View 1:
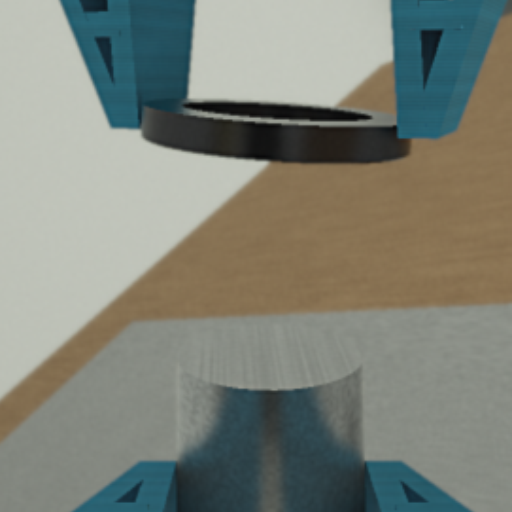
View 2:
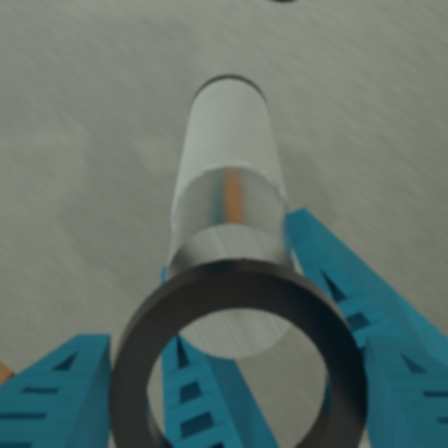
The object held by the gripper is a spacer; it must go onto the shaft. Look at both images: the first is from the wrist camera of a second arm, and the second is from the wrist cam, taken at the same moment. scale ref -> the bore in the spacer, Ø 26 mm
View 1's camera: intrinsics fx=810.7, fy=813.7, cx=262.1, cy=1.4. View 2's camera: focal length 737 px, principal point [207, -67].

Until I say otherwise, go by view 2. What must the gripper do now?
Swing the spacer's back end 4° left, pivoting on its leading end. Shift the spacer 0.6 mm left and 0.7 mm farther from the camera. Then push it straight on.
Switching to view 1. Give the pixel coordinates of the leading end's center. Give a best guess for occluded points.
[275, 143]
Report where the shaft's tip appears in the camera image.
[270, 353]
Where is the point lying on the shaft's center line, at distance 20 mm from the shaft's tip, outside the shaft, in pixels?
[269, 200]
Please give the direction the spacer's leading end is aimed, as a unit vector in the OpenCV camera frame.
[-0.06, 1.00, -0.05]
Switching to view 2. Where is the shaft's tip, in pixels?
[231, 291]
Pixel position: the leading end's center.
[236, 381]
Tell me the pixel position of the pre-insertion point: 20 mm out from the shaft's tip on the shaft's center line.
[232, 355]
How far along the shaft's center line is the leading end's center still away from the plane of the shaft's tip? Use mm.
27.6 mm
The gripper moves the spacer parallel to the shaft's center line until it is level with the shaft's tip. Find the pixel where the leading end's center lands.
[234, 287]
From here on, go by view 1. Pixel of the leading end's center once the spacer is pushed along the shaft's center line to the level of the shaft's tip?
[276, 352]
